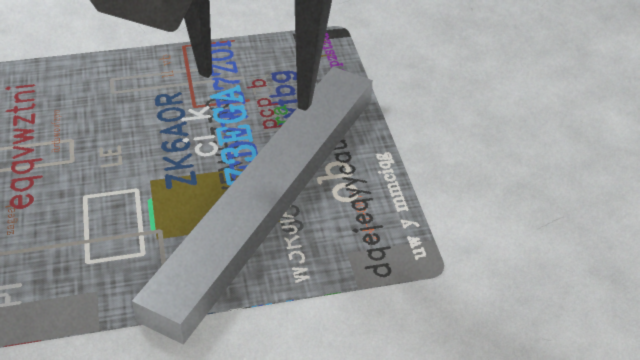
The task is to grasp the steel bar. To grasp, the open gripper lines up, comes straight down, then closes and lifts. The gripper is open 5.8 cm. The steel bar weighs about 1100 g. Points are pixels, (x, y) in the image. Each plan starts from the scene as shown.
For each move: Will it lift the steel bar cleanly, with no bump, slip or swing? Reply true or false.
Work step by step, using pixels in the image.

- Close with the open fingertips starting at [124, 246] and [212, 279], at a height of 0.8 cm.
Way in: a finger hits the steel bar at [209, 269].
Answer: false

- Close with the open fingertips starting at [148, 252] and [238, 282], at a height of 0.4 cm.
Way in: clear.
The fingers overlap it by 1.5 cm from their tips.
Width at the pads: 3.2 cm
Once gripped, the pads press on it about 10° from head-on.
Weight: about 1100 g
Center of mass: [268, 187], 7.2 cm horizontally from the middle of where it's gripped
That's more twist than the pads can resist.
Answer: false

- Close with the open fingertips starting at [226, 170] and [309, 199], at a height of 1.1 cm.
Way in: clear.
The fingers overlap it by 0.7 cm from their tips.
Width at the pads: 3.1 cm
Once gripped, the pads press on it head-on.
Weight: about 1100 g
Center of mass: [268, 187], 0.0 cm horizontally from the middle of where it's gripped
The pads can hold that.
Answer: true

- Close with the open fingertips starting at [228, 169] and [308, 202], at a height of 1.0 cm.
Way in: clear.
The fingers overlap it by 0.8 cm from their tips.
Width at the pads: 3.1 cm
Once gripped, the pads press on it head-on.
Weight: about 1100 g
Center of mass: [268, 187], 0.1 cm horizontally from the middle of where it's gripped
The pads can hold that.
Answer: true

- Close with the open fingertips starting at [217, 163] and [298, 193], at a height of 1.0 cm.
Way in: clear.
The fingers overlap it by 0.9 cm from their tips.
Width at the pads: 3.1 cm
Once gripped, the pads press on it head-on.
Weight: about 1100 g
Center of mass: [268, 187], 0.3 cm horizontally from the middle of where it's gripped
The pads can hold that.
Answer: true

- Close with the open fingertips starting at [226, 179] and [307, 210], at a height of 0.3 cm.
Way in: clear.
The fingers overlap it by 1.5 cm from their tips.
Width at the pads: 3.1 cm
Once gripped, the pads press on it head-on.
Weight: about 1100 g
Center of mass: [268, 187], 0.1 cm horizontally from the middle of where it's gripped
The pads can hold that.
Answer: true
